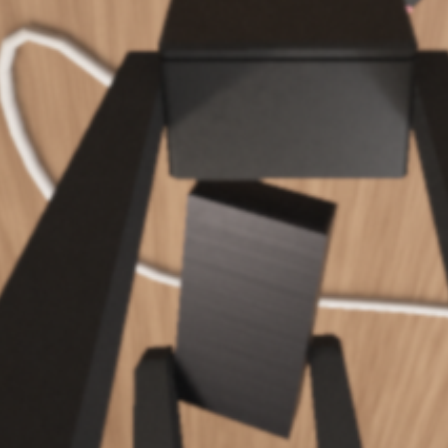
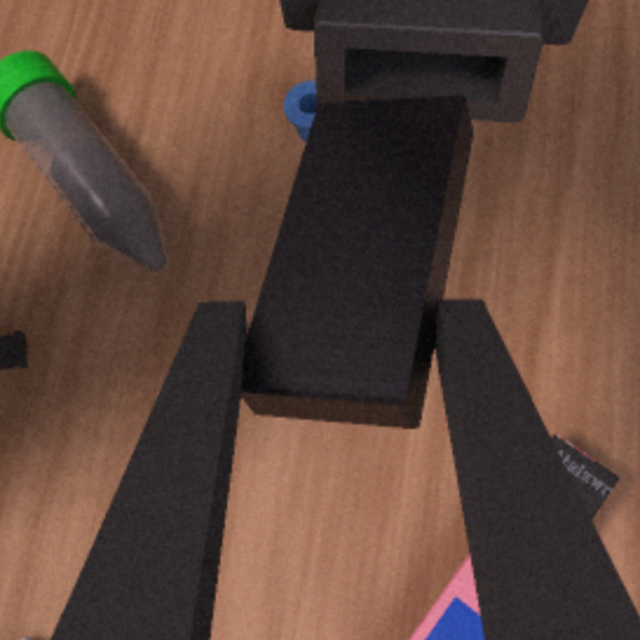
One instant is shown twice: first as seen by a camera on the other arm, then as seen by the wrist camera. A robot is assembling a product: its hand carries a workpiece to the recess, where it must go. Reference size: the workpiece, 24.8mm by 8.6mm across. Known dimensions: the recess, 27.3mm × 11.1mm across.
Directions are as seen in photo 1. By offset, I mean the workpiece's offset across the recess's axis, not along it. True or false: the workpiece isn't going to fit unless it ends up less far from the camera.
False

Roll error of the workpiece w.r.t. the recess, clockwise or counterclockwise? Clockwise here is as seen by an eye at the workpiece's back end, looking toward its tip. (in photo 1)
counterclockwise

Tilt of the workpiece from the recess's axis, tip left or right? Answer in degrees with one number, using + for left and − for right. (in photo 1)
-7

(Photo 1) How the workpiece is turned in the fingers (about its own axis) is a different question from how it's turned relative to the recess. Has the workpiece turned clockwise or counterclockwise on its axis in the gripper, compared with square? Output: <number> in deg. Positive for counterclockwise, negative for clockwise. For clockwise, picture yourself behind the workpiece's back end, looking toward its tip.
16

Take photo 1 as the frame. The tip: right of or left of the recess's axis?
left

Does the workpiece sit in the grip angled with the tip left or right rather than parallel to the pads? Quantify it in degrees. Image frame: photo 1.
right, 13 deg

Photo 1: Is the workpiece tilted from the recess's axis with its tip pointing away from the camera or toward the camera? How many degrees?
0 deg
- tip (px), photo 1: [263, 195]
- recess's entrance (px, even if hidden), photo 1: [287, 139]
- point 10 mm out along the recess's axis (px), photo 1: [287, 186]
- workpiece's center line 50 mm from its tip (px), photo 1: [237, 389]
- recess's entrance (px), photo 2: [423, 76]
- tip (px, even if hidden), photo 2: [396, 114]
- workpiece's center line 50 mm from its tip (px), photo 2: [330, 382]
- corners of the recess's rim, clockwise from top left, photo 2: [344, 47], [507, 57], [498, 103], [344, 93]
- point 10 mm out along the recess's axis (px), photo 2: [420, 119]
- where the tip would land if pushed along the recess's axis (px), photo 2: [399, 67]
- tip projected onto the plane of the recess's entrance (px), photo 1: [262, 145]

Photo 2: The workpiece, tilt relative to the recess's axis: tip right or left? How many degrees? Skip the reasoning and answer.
right, 7 deg

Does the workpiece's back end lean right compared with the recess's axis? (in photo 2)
no

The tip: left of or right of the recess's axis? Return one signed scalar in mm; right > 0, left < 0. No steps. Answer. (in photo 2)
-4.1

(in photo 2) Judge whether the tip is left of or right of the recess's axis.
left
